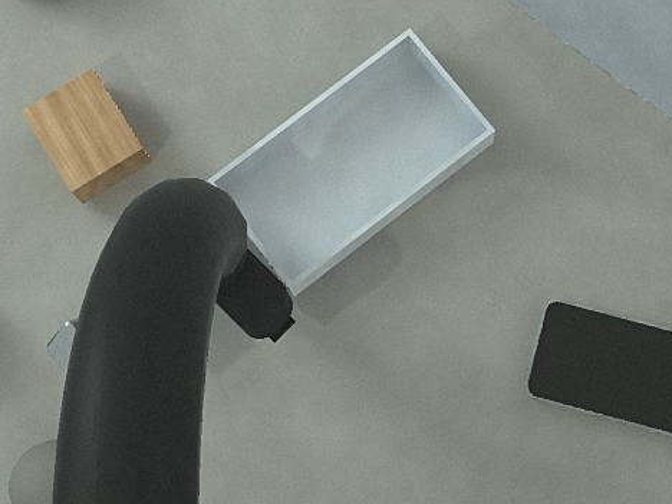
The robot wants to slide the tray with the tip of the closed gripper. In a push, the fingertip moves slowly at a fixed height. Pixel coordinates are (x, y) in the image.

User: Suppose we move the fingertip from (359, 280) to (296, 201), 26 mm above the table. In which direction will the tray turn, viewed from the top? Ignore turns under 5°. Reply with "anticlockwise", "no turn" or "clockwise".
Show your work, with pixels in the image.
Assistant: In the image, it goes mostly up.
The center of mass is at (352, 163). Projected to the push's height, it's at (351, 158).
The push's line passes left of the center of mass.
Pushing up, left of the center of mass, turns it clockwise.
Answer: clockwise
